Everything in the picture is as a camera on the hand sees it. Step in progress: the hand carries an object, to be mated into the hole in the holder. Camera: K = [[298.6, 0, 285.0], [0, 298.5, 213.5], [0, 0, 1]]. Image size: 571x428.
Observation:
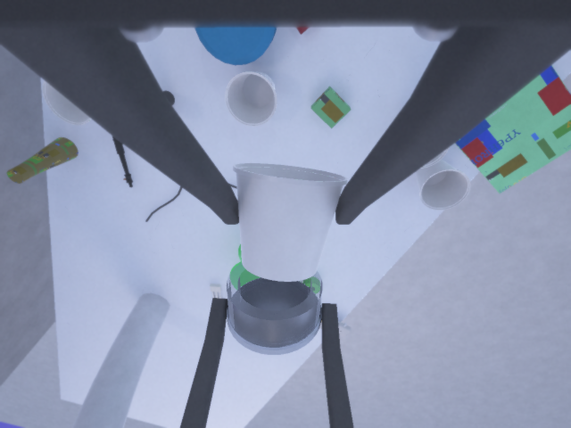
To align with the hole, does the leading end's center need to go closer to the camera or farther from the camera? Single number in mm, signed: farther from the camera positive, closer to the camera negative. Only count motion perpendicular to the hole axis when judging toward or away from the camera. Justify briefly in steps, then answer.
Leading end at (279, 263), hole at (274, 281)
Gap along the axis ≈ 20.3 mm
Pushed straight in, it lands at (279, 291)
Its miss has a component of 9.0 px closer to the camera
Scale that way ≈ 1.2 px/mm
Offset = 9.0 / 1.2 = 7.5 mm
Final answer: +7.5

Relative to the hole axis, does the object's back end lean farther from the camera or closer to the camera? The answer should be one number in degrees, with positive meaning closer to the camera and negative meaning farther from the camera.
-15

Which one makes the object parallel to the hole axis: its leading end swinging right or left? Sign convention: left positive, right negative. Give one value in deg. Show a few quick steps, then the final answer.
Leading end at (279, 263)
50 mm back along its center line: (290, 172)
If it were straight, that would be at (281, 178)
The difference has a component of 9.5 px right
At about 2.07 px/mm, that's 9.5 / 2.07 = 4.6 mm
Its back end leans asin(4.6 / 50) = 5° that way, so its leading end points left
Final answer: -5
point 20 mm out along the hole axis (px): (275, 255)
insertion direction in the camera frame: [-0.03, 0.87, 0.50]
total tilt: 16°
